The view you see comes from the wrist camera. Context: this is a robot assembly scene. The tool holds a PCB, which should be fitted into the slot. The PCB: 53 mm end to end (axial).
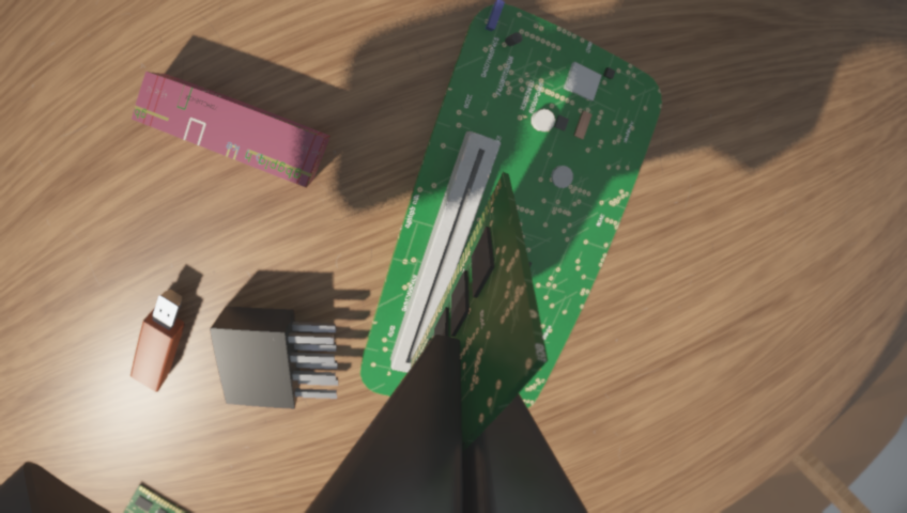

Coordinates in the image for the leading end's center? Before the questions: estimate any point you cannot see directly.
(450, 286)

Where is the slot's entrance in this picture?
(441, 265)

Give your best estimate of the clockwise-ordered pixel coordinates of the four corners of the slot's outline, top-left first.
(477, 152), (483, 154), (411, 360), (406, 359)

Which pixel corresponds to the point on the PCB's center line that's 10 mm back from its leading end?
(449, 311)

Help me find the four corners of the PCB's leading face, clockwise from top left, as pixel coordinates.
(499, 177), (505, 179), (416, 358), (412, 357)

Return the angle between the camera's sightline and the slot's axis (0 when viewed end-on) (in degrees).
23

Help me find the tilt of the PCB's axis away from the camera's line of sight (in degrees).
44

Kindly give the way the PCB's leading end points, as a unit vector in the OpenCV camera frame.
[0.00, -0.63, 0.77]

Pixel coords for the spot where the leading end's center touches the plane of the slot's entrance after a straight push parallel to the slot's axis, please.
(441, 264)

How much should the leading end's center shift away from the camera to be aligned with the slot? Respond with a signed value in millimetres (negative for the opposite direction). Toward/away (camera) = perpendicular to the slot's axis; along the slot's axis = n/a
0.1

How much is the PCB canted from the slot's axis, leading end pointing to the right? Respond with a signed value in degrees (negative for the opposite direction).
15

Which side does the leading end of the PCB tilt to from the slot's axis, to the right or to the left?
Right

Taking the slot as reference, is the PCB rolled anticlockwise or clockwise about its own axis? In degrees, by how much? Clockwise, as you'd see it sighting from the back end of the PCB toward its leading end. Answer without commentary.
1 degree anticlockwise

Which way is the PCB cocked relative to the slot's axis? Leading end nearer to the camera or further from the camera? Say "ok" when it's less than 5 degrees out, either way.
Nearer

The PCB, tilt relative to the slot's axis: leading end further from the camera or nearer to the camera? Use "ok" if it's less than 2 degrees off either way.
Nearer
